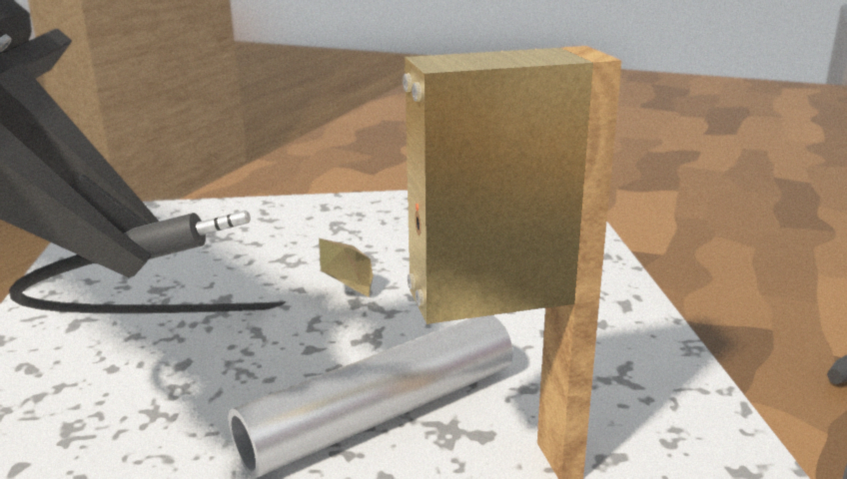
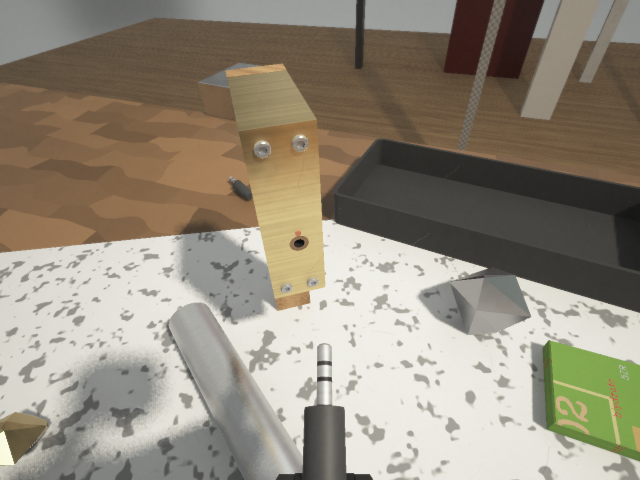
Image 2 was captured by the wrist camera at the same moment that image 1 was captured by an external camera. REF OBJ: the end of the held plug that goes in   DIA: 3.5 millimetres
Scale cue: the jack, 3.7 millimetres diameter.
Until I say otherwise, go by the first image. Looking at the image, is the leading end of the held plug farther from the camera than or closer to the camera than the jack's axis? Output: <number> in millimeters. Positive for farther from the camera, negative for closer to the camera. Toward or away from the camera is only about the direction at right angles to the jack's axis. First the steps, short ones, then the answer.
The first image: tip at (248, 216), jack at (418, 223)
The second image: tip at (324, 344), jack at (299, 243)
Let g be the gap along the axis, d the offset away from the first image's camera, and s the offset downward in the first image
s ≈ -6.4 mm
In the first image it looks 42.4 mm out along the axis: 0.98 g + 0.21 d = 42.4
In the second image it looks -1.8 mm across the axis (right is positive): -0.97 d + 0.25 s = -1.8
Solving: g = 43.2 mm, d = 0.2 mm
So: 0.2

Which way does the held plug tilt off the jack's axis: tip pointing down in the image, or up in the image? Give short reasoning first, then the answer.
Tip at (248, 216)
20 mm back along its center line: (176, 234)
If it were straight, that would be at (166, 224)
The difference has a component of 11.2 px down in the image
At about 3.97 px/mm, that's 11.2 / 3.97 = 2.8 mm
Its tail end leans asin(2.8 / 20) = 8° that way, so its tip points up in the image
So: Up

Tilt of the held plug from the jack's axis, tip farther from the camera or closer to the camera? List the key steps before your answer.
If it were straight, the held plug would be seen about 90° from end-on
It's seen about 110° from end-on
Its tail end leans 110 - 90 = 20° farther from the camera, so its tip points closer to the camera
So: Closer

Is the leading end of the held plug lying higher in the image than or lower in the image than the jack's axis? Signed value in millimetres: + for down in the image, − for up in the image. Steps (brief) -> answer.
Tip at (248, 216), jack at (418, 223)
Gap along the axis ≈ 43.3 mm
Pushed straight in, it lands at (415, 199)
Its miss has a component of 24.2 px up in the image
Scale that way ≈ 3.77 px/mm
Offset = 24.2 / 3.77 = 6.4 mm
So: -6.4

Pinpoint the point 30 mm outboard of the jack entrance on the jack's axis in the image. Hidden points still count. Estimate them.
(304, 235)

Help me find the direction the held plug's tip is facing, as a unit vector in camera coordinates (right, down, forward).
[0.96, -0.24, -0.14]

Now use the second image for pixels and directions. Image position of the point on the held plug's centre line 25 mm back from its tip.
(324, 466)

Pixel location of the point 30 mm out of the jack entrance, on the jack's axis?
(321, 312)

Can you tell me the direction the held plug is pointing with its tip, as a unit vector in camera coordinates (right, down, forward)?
[0.00, -0.86, 0.51]

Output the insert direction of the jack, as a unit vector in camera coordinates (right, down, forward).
[-0.26, -0.67, 0.70]

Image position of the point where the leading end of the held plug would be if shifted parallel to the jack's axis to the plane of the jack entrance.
(289, 231)

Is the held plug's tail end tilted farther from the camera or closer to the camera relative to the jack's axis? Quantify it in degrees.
Farther, 14°

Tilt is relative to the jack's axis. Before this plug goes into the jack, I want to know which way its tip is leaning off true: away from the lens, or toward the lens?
Toward the lens
